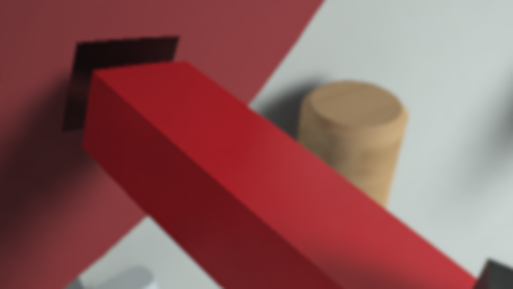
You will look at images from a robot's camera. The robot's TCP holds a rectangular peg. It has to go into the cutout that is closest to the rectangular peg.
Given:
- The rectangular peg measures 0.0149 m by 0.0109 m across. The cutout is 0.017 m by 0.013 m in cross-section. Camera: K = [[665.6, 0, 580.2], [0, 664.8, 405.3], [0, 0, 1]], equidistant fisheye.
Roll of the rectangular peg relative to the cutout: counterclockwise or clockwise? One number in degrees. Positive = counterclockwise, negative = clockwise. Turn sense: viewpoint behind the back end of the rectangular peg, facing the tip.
2

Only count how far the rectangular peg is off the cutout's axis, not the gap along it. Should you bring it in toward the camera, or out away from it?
In toward the camera

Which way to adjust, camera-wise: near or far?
Near.

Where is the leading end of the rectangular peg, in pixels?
(134, 102)

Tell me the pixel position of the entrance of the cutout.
(120, 81)

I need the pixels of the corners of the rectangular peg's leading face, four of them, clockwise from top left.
(93, 71), (186, 60), (170, 129), (82, 147)

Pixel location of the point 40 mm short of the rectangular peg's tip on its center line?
(313, 256)

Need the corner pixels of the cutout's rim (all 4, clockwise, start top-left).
(76, 42), (180, 35), (160, 116), (61, 132)

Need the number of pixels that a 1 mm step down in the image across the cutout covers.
7.4

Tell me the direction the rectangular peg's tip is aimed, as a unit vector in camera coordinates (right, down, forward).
[-0.78, -0.62, 0.08]

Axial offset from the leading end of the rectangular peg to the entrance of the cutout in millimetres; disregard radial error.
4.5 mm

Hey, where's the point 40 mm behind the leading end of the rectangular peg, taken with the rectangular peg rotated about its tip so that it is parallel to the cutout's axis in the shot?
(314, 254)

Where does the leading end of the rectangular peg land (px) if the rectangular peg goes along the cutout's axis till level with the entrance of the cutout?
(120, 90)
